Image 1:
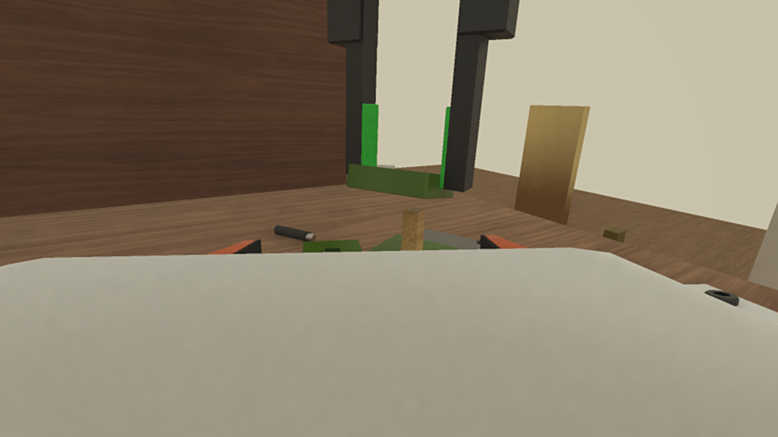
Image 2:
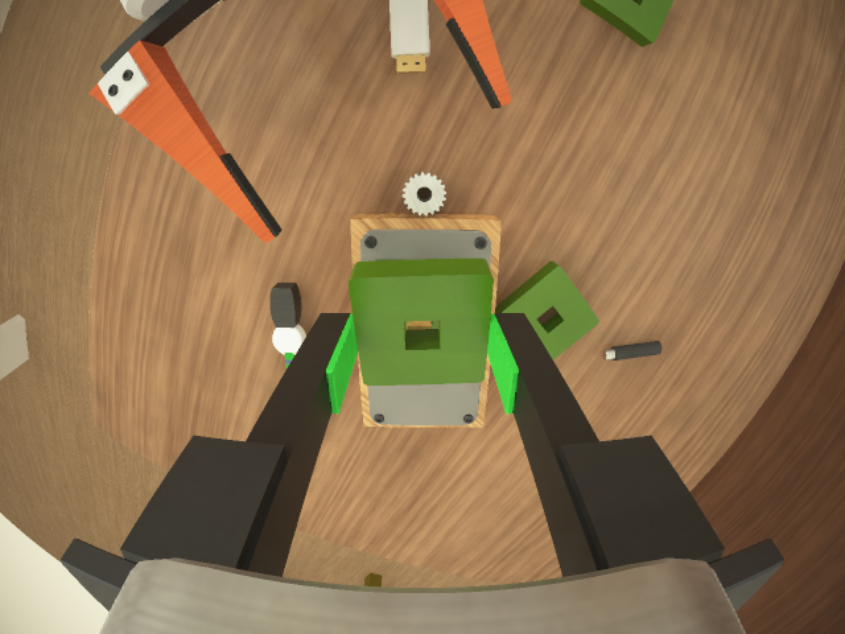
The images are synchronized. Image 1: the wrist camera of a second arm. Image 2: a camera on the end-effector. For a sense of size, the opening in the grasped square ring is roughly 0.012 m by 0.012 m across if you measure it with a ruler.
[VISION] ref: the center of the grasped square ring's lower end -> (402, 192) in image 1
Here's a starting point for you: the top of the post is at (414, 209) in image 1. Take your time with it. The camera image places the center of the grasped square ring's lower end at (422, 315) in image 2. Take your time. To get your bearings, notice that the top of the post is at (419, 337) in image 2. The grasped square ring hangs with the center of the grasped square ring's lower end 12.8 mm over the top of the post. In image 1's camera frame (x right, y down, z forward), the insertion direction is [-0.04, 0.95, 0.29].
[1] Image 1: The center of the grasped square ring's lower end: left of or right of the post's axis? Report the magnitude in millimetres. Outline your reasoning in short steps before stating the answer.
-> Leading end at (402, 192), post at (414, 209)
Gap along the axis ≈ 12.8 mm
Pushed straight on, it lands at (401, 214)
Its miss has a component of 13.1 px left
Scale that way ≈ 1.74 px/mm
Offset = 13.1 / 1.74 = 7.5 mm
Answer: Left, 7.5 mm
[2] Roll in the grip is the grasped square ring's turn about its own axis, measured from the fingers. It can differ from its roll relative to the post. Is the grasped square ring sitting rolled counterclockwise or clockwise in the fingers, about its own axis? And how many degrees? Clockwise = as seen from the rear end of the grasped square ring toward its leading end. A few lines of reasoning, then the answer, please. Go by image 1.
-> Across its leading end, its midline runs from (367, 187) to (441, 198)
Square in the fingers, that would run from (367, 187) to (440, 198)
So it's rolled about 1° counterclockwise
Answer: Counterclockwise, 1°
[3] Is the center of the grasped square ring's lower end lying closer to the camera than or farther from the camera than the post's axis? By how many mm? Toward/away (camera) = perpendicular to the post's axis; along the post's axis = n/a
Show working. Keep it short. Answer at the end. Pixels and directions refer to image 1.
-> Image 1: leading end at (402, 192), post at (414, 209)
Image 2: leading end at (422, 315), post at (419, 337)
Let g be the gap along the axis, d the offset away from image 1's camera, and s the offset to the right in image 1
s ≈ -7.5 mm
In image 1 it looks 8.8 mm out along the axis: 0.96 g + 0.28 d + 0.01 s = 8.8
In image 2 it looks -7.8 mm out along the axis: 0.43 g + 0.8 d + 0.41 s = -7.8
Solving: g = 13.0 mm, d = -12.9 mm
Answer: Closer, 12.9 mm
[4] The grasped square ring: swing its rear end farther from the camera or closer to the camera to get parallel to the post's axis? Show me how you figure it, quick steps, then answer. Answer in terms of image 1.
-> If it were straight, the grasped square ring would be seen about 77° from end-on
It's seen about 87° from end-on
Its rear end leans 87 - 77 = 10° farther from the camera, so its leading end points closer to the camera
Answer: Closer
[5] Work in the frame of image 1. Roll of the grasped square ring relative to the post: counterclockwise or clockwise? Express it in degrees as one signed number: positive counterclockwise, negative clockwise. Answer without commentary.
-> 2
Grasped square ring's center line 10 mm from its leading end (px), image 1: (404, 174)
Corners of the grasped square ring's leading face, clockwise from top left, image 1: (344, 186), (385, 187), (454, 197), (424, 199)
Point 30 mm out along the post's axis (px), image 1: (417, 158)
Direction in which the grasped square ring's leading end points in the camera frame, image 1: [-0.12, 0.99, 0.12]
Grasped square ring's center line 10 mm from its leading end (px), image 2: (422, 331)
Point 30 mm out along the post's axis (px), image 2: (418, 375)
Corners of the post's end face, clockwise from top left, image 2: (407, 326), (431, 326), (431, 348), (407, 347)
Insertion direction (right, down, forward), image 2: [0.00, -0.39, 0.92]
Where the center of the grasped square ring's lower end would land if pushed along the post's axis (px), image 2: (422, 303)
